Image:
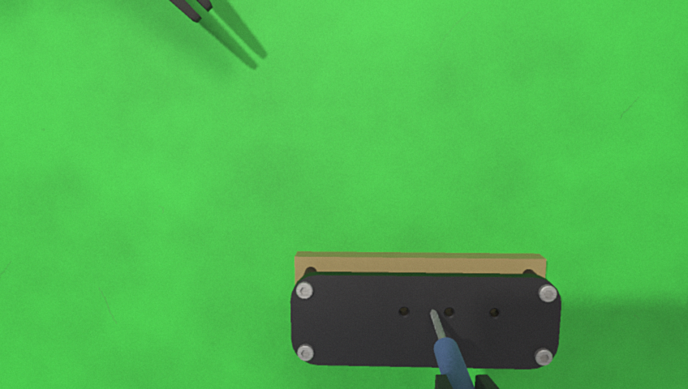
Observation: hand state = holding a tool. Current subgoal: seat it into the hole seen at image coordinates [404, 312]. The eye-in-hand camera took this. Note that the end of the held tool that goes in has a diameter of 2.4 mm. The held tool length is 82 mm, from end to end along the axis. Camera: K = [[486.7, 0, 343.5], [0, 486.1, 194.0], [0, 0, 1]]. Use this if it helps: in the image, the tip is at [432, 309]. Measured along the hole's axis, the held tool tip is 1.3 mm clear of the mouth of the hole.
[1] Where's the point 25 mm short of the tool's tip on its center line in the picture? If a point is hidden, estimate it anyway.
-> [443, 340]
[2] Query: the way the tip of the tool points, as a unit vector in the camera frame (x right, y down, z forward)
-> [0.04, -0.16, 0.99]
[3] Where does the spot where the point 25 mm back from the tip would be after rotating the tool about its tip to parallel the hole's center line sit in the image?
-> [443, 340]
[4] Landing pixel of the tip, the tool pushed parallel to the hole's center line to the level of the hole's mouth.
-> [431, 308]
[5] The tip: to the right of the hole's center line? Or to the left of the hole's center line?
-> right
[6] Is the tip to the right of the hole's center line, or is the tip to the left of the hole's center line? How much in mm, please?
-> 10.1 mm right
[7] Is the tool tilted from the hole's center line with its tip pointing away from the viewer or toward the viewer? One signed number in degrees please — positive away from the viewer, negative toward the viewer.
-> 0
